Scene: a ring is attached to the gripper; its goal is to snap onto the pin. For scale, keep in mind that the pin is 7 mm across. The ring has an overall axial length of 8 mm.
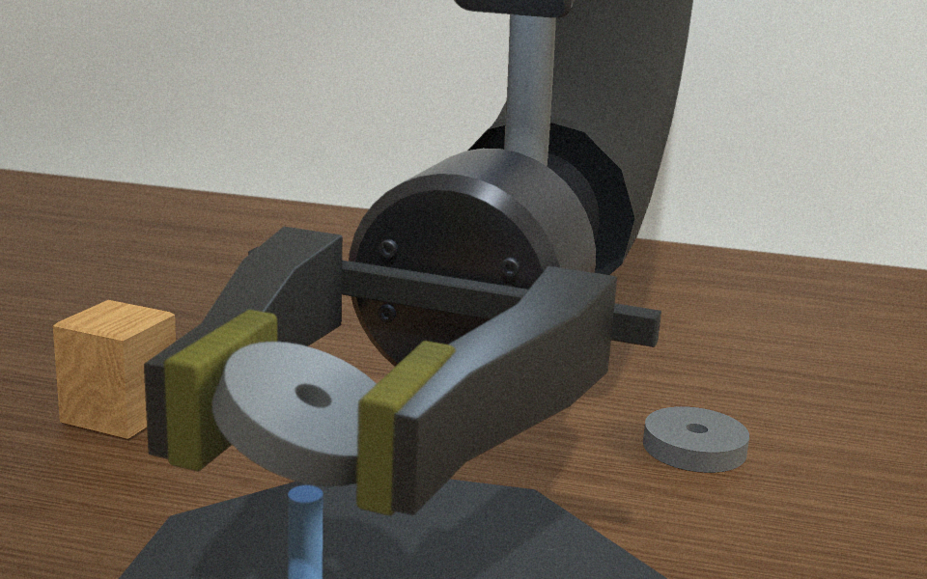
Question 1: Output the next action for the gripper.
Swing the ring's top 20° left and 9° away from the camera, pivoting on its lower end. Shift the ring 1.2 mm right. Then guide it straight on.
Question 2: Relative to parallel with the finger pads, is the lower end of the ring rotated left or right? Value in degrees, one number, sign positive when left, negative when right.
22
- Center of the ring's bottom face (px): (299, 426)
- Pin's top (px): (305, 493)
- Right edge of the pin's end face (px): (322, 493)
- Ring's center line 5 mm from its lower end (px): (308, 407)
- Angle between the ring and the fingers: 89°
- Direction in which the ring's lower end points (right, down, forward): [-0.40, 0.83, 0.39]
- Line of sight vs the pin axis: 61°
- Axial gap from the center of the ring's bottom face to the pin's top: 15.2 mm
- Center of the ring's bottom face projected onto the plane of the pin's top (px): (299, 494)
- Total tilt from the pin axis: 22°
